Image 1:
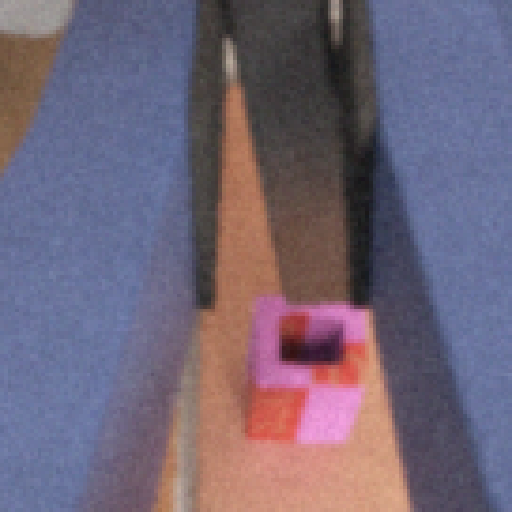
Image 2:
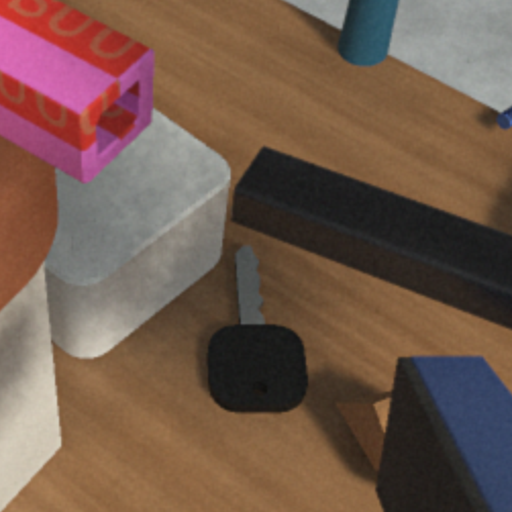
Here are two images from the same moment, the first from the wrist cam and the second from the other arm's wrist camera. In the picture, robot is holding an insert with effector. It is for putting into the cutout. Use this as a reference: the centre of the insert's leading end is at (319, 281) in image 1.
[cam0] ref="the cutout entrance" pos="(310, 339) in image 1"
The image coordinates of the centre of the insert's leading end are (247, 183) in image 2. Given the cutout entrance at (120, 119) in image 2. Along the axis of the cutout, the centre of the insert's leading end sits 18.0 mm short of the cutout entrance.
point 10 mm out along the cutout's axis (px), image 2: (187, 155)
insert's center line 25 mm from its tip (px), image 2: (454, 261)
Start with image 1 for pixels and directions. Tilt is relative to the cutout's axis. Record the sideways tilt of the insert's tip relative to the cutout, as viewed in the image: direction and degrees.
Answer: Right, 8°
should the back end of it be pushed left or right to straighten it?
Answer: right
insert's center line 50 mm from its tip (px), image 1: (287, 63)
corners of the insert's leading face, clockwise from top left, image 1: (283, 258), (354, 256), (355, 305), (283, 307)
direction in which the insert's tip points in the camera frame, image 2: [-0.87, -0.41, 0.29]
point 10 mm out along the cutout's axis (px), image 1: (318, 308)
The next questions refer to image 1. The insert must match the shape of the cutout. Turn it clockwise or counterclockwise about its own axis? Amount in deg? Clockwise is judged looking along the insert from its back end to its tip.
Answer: 0°
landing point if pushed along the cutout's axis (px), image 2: (123, 116)
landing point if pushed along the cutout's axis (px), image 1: (305, 338)
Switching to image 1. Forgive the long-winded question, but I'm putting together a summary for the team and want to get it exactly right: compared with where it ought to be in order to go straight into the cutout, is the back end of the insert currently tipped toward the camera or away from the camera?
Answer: Toward
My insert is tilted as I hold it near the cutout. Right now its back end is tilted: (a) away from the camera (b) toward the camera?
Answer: b
